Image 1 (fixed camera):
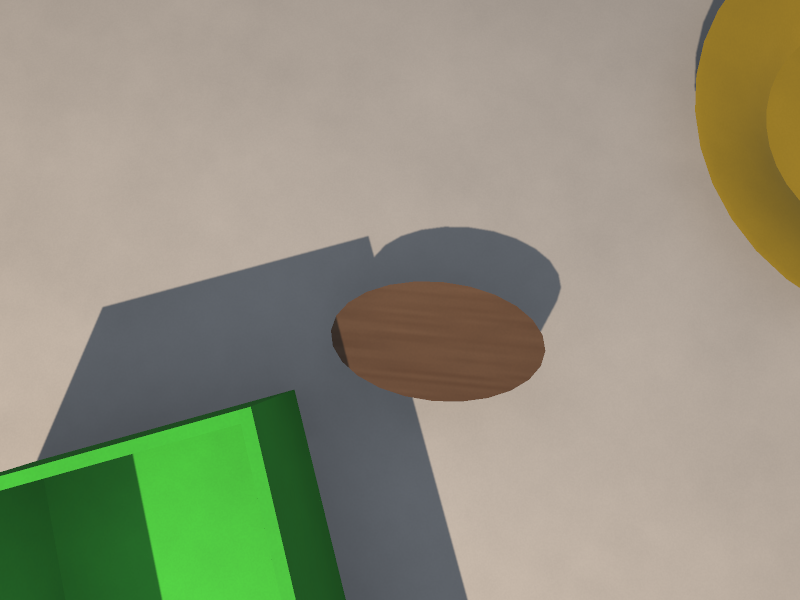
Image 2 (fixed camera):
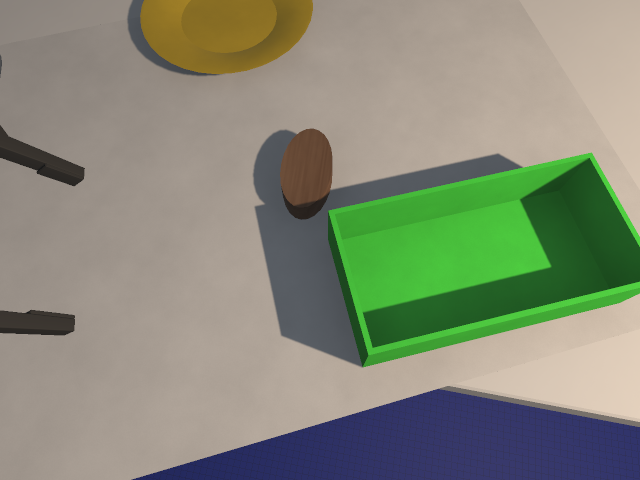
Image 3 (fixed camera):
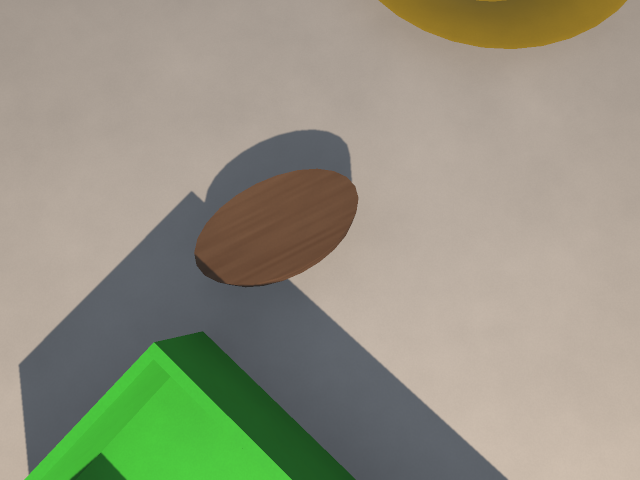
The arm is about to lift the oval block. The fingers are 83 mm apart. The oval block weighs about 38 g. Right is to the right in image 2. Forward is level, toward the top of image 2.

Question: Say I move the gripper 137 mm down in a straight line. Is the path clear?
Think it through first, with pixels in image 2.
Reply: Path of the gripper's tip: (75, 246) to (156, 309)
Height above the table: 122 mm to -15 mm
After 119 mm, a finger hits the table at (145, 255).
Answer: No.
